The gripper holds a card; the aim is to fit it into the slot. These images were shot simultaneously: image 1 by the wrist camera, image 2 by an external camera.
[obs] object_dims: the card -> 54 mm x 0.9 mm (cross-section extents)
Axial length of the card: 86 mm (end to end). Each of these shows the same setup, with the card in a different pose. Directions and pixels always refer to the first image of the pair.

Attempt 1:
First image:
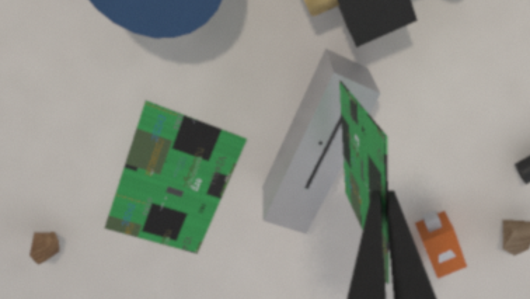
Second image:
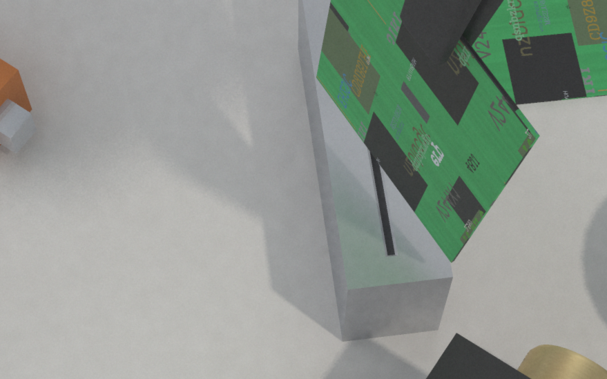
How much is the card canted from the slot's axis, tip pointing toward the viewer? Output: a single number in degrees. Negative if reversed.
-8

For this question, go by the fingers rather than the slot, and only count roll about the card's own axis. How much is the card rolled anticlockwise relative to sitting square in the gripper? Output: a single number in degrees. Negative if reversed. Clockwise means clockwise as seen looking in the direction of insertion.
1

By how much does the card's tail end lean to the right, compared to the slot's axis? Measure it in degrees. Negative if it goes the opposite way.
4

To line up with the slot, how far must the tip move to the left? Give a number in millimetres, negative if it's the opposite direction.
7.8

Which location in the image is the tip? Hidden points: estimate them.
(343, 139)

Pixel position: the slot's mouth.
(328, 145)

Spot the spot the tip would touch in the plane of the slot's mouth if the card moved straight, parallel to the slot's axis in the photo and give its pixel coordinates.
(339, 125)

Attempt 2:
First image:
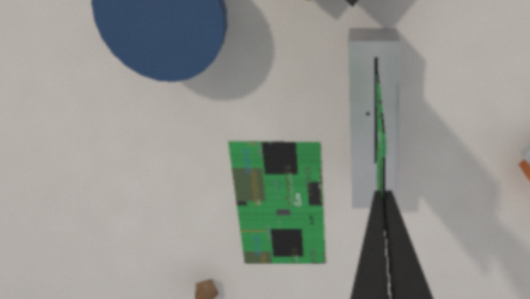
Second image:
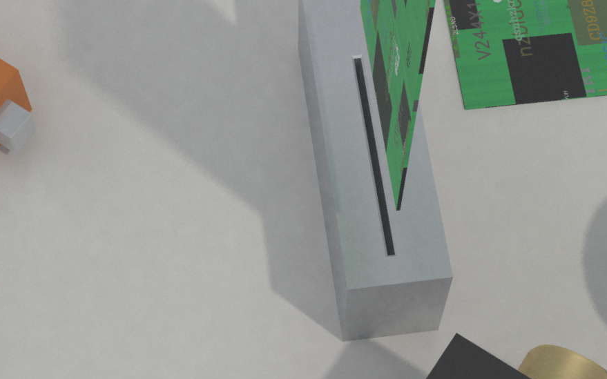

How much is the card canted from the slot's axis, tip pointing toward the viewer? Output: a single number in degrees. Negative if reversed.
0

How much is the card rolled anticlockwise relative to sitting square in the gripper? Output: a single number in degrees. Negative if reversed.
0

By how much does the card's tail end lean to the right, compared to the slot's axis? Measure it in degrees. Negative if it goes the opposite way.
0

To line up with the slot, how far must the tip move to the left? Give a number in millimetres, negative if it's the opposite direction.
0.0

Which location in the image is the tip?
(377, 129)

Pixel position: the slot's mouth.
(376, 113)

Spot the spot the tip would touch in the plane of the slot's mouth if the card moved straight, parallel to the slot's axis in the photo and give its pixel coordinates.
(376, 113)

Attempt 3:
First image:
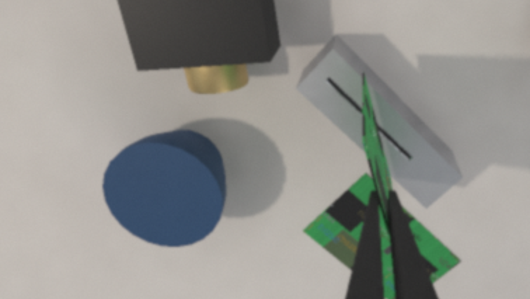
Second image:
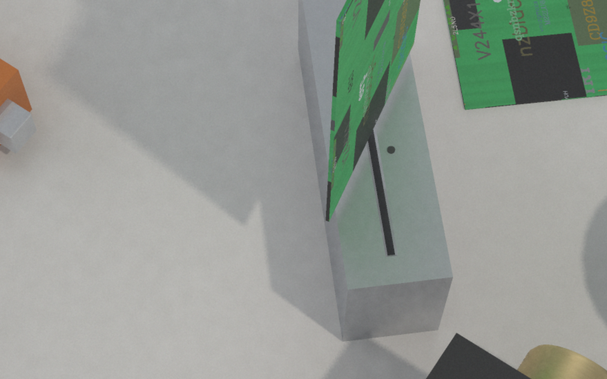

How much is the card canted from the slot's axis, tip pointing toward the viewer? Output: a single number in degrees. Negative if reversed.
0

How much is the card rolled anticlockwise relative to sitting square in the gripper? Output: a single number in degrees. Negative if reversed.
14

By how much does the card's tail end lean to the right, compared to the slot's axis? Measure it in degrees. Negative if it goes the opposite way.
0

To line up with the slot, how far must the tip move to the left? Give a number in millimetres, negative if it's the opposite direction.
2.9

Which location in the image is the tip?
(377, 129)

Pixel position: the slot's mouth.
(370, 120)

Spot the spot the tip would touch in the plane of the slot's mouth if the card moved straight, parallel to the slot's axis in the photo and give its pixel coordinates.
(377, 126)
